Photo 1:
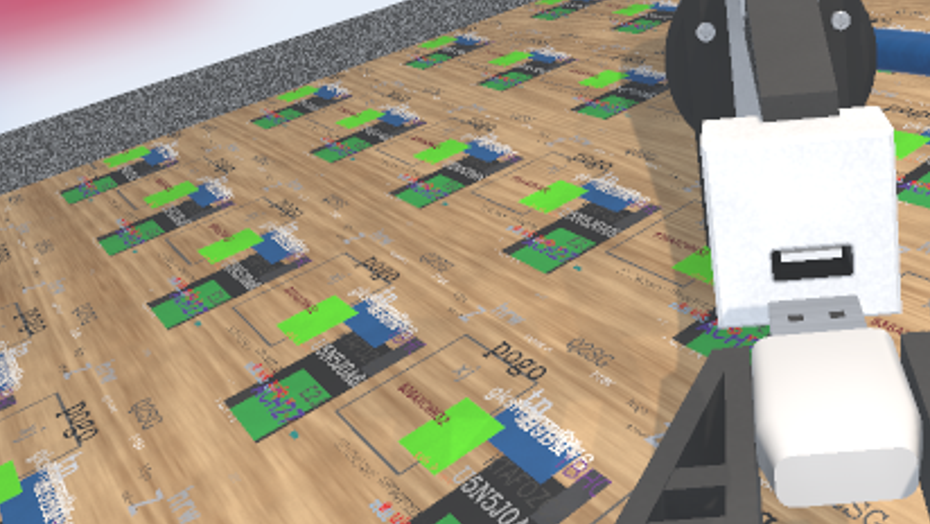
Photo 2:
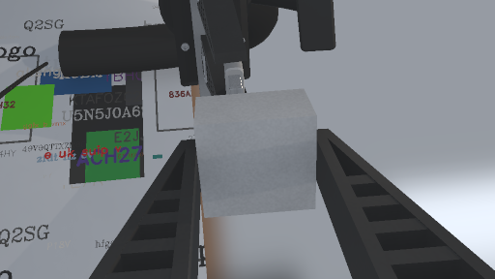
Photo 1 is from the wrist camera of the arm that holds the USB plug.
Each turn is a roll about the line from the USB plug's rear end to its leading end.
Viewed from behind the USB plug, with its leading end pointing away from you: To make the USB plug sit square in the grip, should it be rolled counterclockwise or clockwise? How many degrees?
0.0 deg
